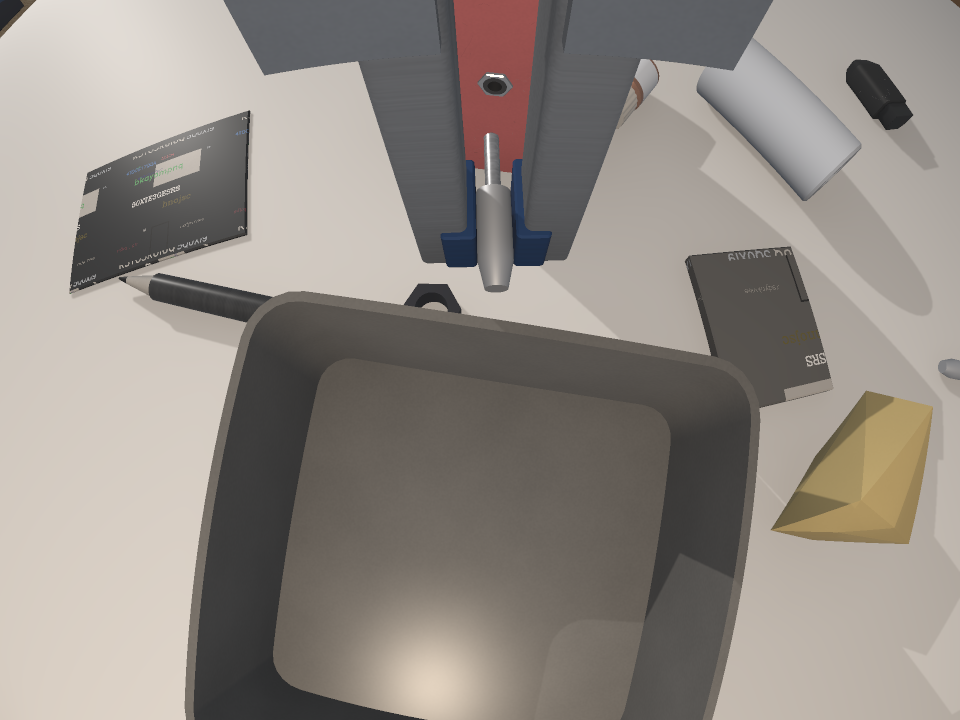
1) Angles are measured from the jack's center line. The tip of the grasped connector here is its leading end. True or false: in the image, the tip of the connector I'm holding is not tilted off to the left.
False
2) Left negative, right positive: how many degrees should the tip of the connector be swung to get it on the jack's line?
10°
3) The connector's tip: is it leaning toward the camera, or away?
toward
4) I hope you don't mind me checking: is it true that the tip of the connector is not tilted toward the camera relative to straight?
No
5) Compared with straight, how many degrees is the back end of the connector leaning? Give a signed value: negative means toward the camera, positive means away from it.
+2°
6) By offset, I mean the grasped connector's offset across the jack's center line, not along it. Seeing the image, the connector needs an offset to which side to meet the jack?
The left
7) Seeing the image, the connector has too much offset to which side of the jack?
The right
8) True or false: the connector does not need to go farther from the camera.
False
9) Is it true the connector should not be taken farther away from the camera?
No
